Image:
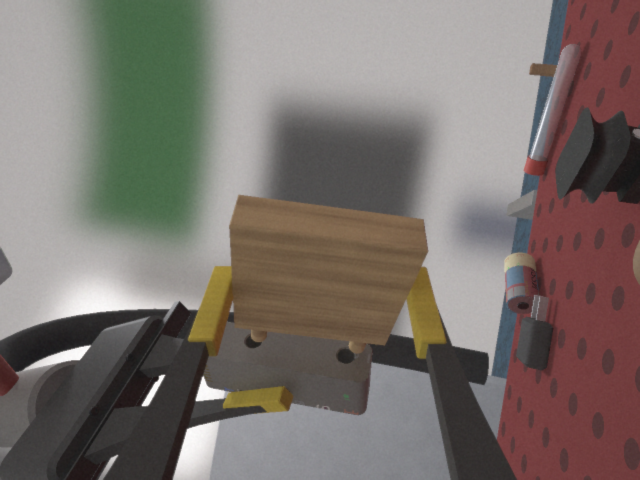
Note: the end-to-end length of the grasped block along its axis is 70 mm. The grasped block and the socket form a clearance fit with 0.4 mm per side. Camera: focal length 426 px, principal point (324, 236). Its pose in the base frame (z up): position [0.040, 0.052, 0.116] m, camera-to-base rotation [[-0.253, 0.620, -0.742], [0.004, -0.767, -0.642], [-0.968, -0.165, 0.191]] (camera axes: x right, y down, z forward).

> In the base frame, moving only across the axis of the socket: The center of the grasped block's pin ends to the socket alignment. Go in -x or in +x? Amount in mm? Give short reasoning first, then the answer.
Move right ≈ -4.0 mm, along [-0.36, 0.03, -0.93]
Move away from the camera ≈ 1.8 mm, along [-0.93, -0.01, 0.36]
x: -4.0 × -0.36 + 1.8 × -0.93 = -0.2 mm
So: -x, 0.2 mm

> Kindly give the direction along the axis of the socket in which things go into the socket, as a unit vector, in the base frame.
[0.00, -1.00, -0.03]

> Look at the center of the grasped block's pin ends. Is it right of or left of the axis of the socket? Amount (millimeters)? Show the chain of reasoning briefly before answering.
Leading end at (307, 341), socket at (298, 347)
Gap along the axis ≈ 6.1 mm
Pushed straight in, it lands at (308, 350)
Its miss has a component of 9.5 px right
Scale that way ≈ 2.4 px/mm
Offset = 9.5 / 2.4 = 4.0 mm
So: Right, 4.0 mm

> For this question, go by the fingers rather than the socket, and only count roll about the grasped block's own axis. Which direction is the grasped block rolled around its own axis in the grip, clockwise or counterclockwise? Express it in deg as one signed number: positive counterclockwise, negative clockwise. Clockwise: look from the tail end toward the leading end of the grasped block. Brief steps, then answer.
Across its leading end, its midline runs from (251, 334) to (363, 347)
Square in the fingers, that would run from (250, 336) to (363, 345)
So it's rolled about 2° clockwise
So: -2

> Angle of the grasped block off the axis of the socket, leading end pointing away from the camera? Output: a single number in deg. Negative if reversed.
8

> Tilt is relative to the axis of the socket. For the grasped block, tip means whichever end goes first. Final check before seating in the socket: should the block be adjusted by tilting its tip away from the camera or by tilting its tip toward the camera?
It should be adjusted by tilting its tip 8° toward the camera.

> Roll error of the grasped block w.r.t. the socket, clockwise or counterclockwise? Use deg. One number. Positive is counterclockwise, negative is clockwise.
9

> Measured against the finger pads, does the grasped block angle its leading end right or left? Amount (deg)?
Left, 8°

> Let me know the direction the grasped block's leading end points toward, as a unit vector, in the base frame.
[-0.09, -0.99, 0.15]

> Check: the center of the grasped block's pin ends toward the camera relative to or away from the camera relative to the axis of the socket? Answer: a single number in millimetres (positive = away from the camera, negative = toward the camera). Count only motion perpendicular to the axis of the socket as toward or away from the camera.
-1.8

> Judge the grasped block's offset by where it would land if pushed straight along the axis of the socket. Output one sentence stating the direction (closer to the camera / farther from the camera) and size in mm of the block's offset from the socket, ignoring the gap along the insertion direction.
The block is 1.8 mm closer to the camera.
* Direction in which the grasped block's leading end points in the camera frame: [-0.12, 0.68, 0.73]
